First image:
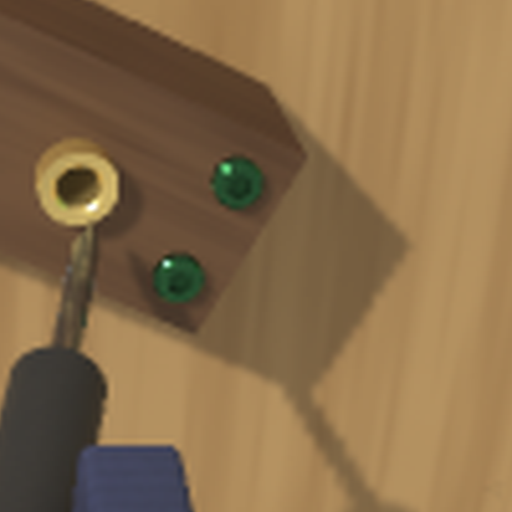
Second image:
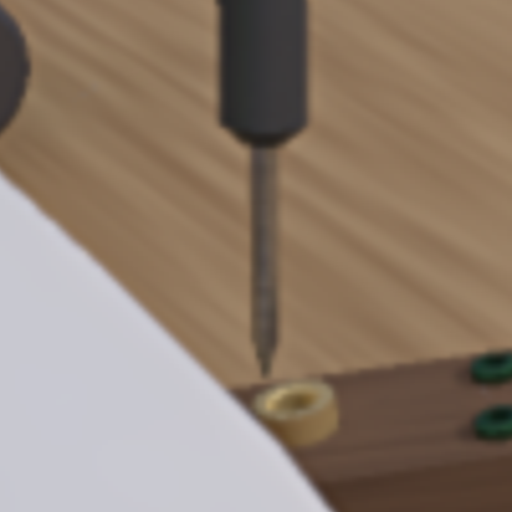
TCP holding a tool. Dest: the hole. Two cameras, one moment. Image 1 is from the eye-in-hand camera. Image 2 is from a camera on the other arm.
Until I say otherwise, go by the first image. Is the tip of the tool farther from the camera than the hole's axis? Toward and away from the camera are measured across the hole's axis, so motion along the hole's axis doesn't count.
Yes

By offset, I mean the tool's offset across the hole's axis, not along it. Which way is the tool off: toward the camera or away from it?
Away from the camera, 4 mm.

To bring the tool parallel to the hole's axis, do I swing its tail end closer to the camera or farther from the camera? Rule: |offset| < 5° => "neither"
neither

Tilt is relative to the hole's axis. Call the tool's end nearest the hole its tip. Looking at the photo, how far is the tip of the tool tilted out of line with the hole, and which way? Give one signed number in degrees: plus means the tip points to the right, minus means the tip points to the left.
14°

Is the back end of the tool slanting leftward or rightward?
It slants leftward.
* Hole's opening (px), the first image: (79, 189)
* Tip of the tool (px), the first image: (90, 227)
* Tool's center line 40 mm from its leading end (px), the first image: (36, 486)
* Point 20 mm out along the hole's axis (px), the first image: (106, 286)
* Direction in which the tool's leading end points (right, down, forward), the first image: [0.22, -0.63, 0.75]
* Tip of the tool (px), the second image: (265, 378)
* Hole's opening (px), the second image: (293, 399)
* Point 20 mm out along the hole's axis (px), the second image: (256, 221)
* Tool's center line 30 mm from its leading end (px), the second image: (263, 87)
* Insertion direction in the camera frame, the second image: [0.07, 0.87, 0.49]
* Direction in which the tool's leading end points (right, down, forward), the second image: [-0.07, 0.95, 0.30]
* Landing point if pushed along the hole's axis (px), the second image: (268, 390)
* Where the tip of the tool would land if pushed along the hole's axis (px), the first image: (89, 221)

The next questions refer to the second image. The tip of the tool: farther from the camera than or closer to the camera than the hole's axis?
Farther

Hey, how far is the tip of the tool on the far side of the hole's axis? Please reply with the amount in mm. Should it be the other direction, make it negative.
3
